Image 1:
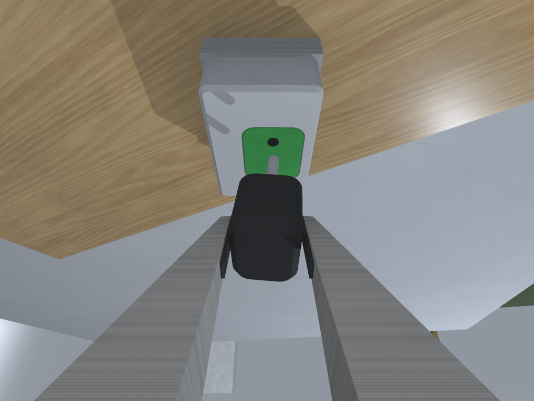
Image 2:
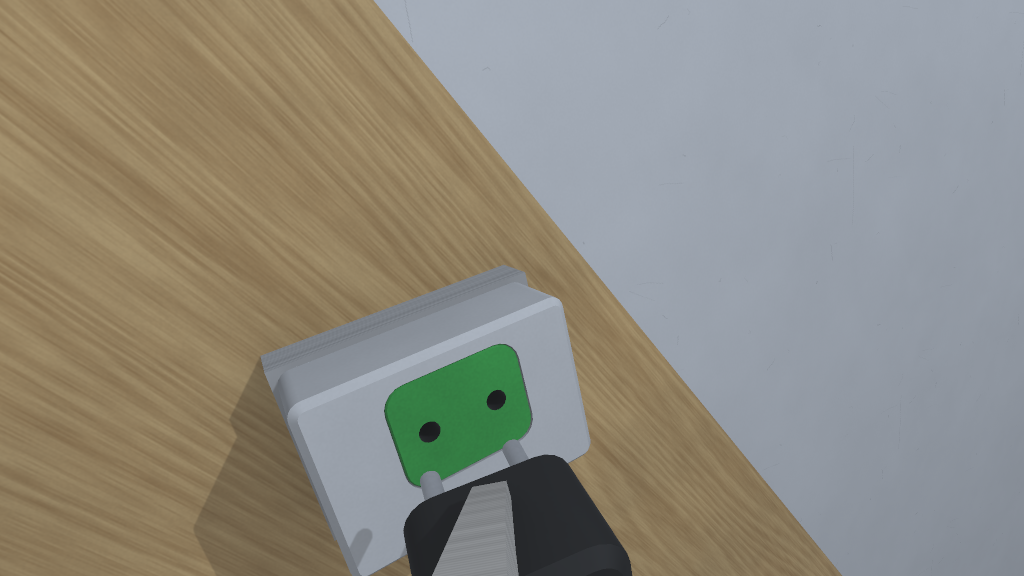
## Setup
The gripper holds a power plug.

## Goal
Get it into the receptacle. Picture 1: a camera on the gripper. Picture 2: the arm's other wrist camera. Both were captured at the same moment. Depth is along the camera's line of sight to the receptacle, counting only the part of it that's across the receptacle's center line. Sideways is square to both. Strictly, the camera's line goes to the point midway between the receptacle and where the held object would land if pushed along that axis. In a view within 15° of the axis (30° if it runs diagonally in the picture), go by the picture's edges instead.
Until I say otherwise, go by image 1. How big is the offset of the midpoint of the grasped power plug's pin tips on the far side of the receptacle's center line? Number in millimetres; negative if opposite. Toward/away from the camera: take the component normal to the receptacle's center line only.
-6.5

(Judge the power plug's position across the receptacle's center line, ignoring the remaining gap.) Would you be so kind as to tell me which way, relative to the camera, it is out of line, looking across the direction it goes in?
Toward the camera

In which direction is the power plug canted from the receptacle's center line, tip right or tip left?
right

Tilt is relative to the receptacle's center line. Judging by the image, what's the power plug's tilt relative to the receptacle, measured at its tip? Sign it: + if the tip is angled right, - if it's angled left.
5°

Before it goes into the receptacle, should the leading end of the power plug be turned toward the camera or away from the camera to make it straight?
toward

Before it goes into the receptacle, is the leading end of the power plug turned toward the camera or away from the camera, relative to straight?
away

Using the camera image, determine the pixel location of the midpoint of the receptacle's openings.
(272, 156)

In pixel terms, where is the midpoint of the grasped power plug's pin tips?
(273, 176)

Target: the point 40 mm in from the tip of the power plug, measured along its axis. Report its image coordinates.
(265, 248)

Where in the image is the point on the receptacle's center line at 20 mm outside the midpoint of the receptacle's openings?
(273, 187)

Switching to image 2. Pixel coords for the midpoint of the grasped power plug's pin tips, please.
(470, 461)

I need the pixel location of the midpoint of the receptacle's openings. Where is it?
(464, 415)

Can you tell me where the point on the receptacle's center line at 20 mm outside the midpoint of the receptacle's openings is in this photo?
(498, 451)

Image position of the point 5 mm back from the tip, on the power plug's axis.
(476, 476)

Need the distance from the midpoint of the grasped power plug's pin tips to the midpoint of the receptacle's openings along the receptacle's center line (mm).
18.7 mm

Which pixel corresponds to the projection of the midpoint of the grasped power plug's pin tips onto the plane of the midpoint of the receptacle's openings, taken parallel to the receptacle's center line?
(440, 426)

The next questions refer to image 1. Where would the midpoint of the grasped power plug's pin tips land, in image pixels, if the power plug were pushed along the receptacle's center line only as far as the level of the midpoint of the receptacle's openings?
(272, 146)
